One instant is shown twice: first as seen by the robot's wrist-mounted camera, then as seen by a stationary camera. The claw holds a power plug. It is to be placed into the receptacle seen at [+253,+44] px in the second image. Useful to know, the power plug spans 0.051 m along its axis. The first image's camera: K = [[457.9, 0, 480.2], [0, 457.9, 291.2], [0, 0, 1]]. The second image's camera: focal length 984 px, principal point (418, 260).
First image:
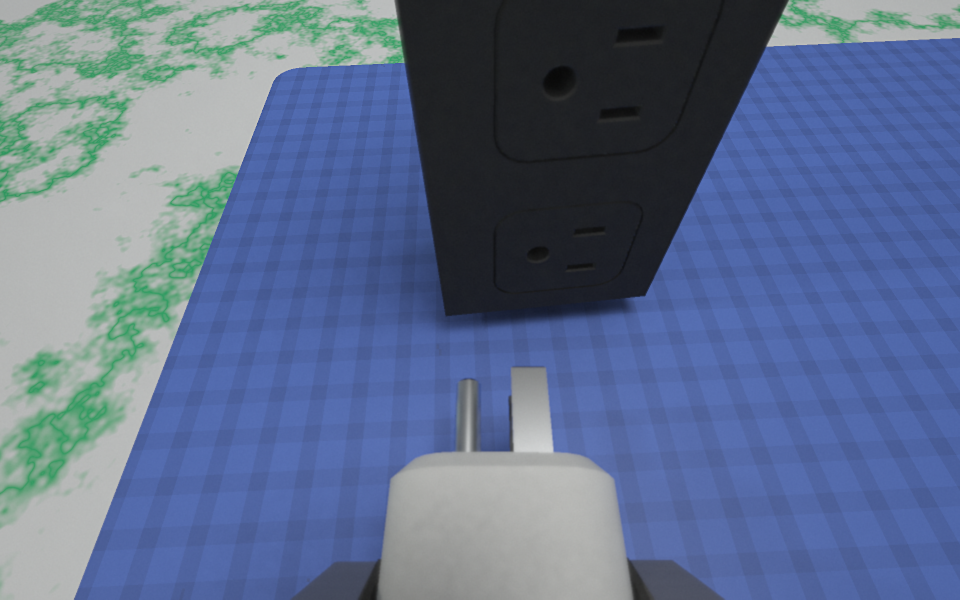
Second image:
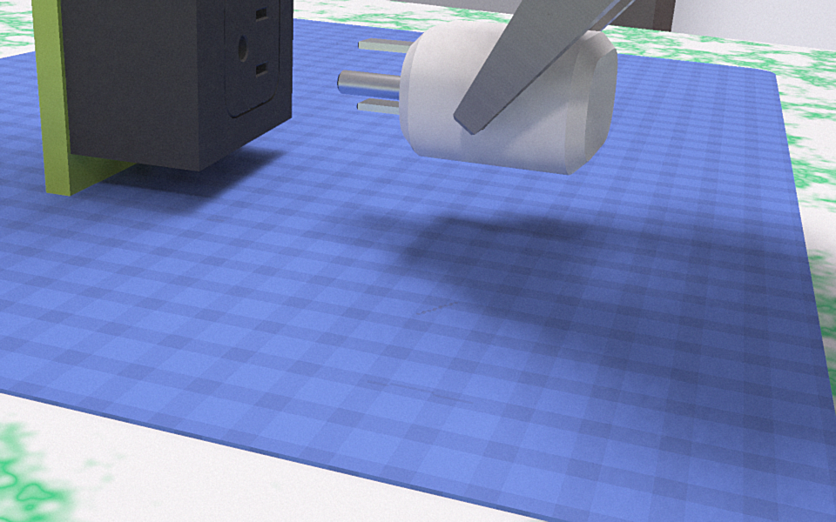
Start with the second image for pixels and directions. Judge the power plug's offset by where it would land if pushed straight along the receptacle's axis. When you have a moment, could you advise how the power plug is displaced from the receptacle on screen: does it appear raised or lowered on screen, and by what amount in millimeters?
Lowered, 4.6 mm
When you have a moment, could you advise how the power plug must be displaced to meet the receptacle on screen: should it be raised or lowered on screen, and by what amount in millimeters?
Raised, 4.6 mm
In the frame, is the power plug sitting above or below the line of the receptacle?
Below
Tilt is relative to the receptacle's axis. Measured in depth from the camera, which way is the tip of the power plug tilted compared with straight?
Away from the camera
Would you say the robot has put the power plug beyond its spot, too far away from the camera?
No
